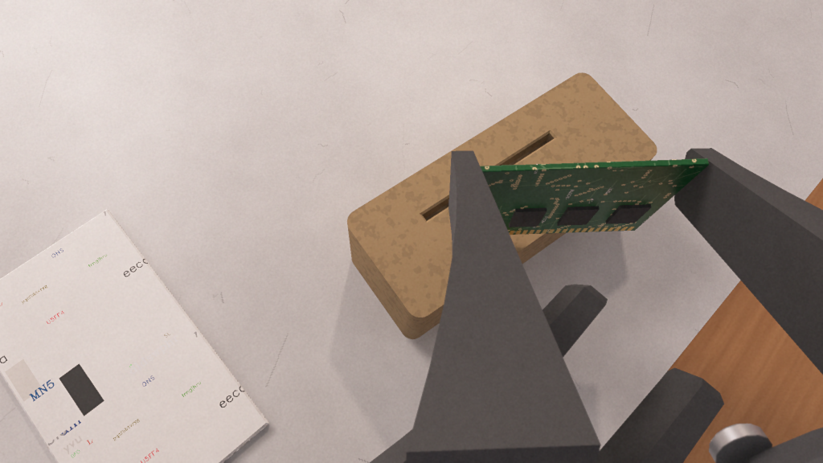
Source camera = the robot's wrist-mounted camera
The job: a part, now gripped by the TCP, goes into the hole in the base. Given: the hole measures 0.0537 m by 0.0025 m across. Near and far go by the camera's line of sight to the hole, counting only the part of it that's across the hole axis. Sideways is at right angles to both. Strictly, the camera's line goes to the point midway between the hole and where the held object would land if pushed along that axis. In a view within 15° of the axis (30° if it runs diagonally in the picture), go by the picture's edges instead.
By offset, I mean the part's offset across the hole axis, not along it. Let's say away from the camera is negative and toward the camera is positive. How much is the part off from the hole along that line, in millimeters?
+10 mm
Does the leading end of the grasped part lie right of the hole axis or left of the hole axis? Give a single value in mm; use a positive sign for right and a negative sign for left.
24
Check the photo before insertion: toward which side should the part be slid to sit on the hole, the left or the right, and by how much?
The left, 24 mm
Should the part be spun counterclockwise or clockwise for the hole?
Counterclockwise
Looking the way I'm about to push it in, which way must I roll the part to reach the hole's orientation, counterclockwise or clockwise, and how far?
Counterclockwise, 33.6°.
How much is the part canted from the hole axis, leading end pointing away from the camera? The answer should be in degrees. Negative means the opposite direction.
3.7
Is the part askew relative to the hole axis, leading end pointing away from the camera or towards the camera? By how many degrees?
away, 3.7 deg
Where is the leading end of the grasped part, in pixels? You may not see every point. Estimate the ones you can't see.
(548, 231)
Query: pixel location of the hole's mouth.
(490, 174)
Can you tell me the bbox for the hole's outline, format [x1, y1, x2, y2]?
[422, 132, 554, 220]
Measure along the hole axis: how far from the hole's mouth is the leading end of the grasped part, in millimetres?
5 mm
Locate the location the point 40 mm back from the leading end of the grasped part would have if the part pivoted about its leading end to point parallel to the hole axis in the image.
(596, 171)
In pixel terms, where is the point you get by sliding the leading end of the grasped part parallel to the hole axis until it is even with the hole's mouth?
(543, 236)
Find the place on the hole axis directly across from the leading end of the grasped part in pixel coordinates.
(493, 167)
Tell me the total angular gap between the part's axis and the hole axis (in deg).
4.4 deg
